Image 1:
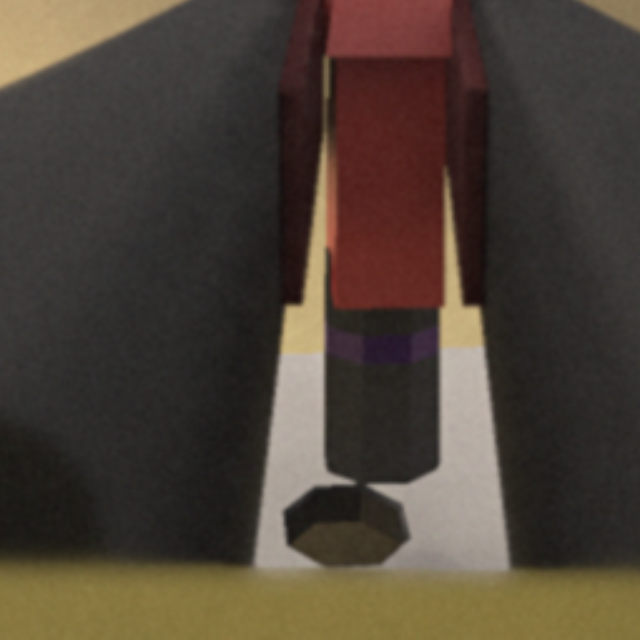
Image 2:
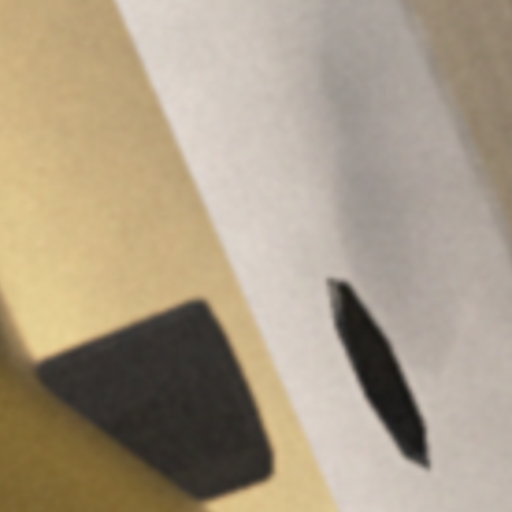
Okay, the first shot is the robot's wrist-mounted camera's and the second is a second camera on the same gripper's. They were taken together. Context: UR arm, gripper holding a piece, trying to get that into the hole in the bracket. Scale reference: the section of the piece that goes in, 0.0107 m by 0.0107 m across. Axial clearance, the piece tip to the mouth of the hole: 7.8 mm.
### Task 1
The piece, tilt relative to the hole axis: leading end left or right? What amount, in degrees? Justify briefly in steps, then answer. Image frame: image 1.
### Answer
Leading end at [380, 462]
30 mm back along its center line: [382, 142]
If it were straight, that would be at [394, 163]
The difference has a component of 12.6 px left
At about 10.74 px/mm, that's 12.6 / 10.74 = 1.2 mm
Its back end leans asin(1.2 / 30) = 2° that way, so its leading end points right
Answer: 2 degrees right

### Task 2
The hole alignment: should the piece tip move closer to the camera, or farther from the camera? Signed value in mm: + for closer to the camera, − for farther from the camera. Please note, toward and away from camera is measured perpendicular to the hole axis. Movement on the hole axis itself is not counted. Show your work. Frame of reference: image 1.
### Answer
Image 1: leading end at [380, 462], hole at [345, 524]
Image 2: leading end at [240, 384], hole at [377, 372]
Let g be the gap along the axis, d the offset away from image 1's camera, and s the offset to the right in image 1
s ≈ 3.1 mm
In image 1 it looks 5.3 mm out along the axis: 0.8 g + 0.6 d - 0.01 s = 5.3
In image 2 it looks 7.1 mm out along the axis: 0.98 g + 0.19 d - 0.07 s = 7.1
Solving: g = 7.7 mm, d = -1.4 mm
Answer: -1.4

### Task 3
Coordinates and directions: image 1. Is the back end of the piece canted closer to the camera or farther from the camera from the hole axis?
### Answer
farther

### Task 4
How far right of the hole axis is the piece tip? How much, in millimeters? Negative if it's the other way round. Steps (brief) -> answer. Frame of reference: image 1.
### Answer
Leading end at [380, 462], hole at [345, 524]
Gap along the axis ≈ 7.8 mm
Pushed straight in, it lands at [377, 536]
Its miss has a component of 32.0 px right
Scale that way ≈ 10.38 px/mm
Offset = 32.0 / 10.38 = 3.1 mm
Answer: +3.1
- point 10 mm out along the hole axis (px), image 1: [349, 430]
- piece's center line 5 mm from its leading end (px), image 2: [158, 415]
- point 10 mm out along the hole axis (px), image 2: [217, 439]
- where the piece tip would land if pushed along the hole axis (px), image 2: [367, 331]
